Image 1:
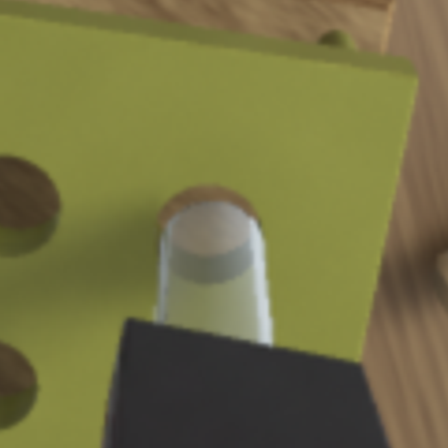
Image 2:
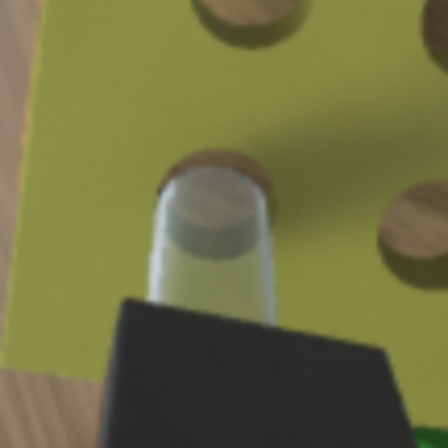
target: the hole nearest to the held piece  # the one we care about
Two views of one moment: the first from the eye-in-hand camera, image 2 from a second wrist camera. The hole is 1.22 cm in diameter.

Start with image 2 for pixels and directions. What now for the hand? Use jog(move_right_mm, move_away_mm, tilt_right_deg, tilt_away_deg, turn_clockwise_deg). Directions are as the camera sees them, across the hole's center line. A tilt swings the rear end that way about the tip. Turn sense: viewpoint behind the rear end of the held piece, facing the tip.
jog(0.4, 0.0, 0, 0, 0)
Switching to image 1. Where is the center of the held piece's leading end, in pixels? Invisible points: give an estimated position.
x=211, y=244
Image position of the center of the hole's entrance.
x=207, y=235
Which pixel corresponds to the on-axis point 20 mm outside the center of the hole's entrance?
x=207, y=318
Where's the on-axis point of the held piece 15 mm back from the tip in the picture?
x=212, y=306
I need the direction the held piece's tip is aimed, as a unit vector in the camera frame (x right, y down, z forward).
[0.00, -0.29, 0.96]
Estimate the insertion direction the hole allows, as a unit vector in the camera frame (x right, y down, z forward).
[0.00, -0.29, 0.96]
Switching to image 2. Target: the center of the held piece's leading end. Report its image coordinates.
x=212, y=215
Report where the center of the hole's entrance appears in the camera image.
x=216, y=205
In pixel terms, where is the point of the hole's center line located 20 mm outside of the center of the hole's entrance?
x=217, y=297
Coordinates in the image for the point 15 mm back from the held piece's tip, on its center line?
x=212, y=284
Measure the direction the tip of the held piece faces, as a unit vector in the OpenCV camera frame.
[0.00, -0.29, 0.96]
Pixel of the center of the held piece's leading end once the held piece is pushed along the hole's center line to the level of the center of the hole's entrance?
x=212, y=204
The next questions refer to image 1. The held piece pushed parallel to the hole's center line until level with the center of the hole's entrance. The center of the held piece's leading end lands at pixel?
x=211, y=235
